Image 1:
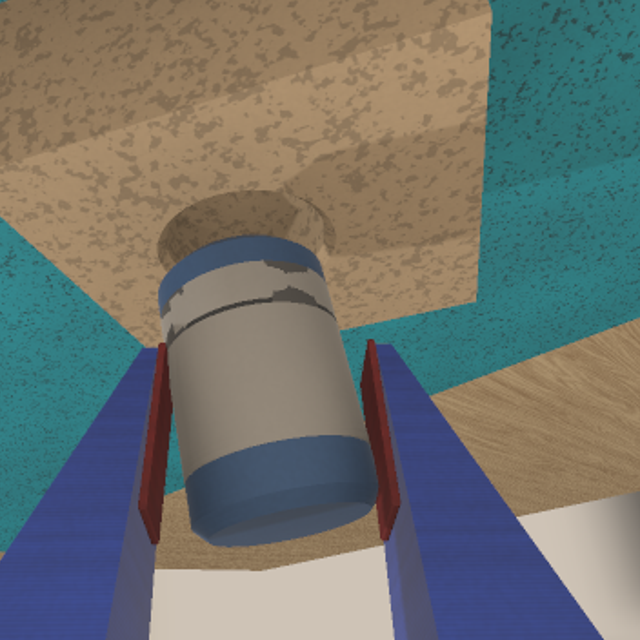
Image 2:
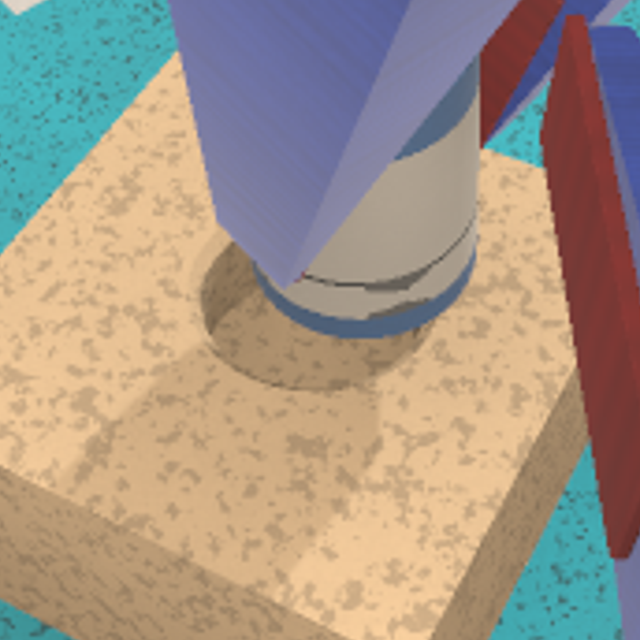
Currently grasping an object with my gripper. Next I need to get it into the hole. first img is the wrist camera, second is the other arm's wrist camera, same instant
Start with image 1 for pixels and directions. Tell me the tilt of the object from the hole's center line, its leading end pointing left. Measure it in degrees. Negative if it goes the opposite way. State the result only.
6
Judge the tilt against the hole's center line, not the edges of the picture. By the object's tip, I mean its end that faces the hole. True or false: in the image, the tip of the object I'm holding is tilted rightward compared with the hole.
False
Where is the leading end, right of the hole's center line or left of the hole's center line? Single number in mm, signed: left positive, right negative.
1.9
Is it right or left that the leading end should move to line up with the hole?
right
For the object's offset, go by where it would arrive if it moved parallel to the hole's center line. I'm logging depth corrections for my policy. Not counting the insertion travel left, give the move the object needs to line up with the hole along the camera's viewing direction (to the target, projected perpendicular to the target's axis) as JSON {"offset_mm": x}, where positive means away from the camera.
{"offset_mm": 6.6}
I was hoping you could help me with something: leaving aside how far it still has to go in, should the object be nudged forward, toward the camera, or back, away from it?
back
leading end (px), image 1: (239, 279)
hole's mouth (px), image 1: (247, 250)
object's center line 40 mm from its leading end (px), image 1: (288, 517)
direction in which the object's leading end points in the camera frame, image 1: [-0.19, -0.90, 0.38]
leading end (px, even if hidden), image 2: (363, 255)
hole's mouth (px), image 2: (313, 289)
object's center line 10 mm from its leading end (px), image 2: (360, 203)
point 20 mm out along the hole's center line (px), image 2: (312, 180)
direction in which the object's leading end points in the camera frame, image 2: [0.11, 0.64, 0.76]
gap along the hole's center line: 10.2 mm
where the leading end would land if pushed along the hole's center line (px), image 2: (361, 308)
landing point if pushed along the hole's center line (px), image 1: (234, 228)
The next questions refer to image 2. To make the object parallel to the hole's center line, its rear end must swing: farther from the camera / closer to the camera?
farther
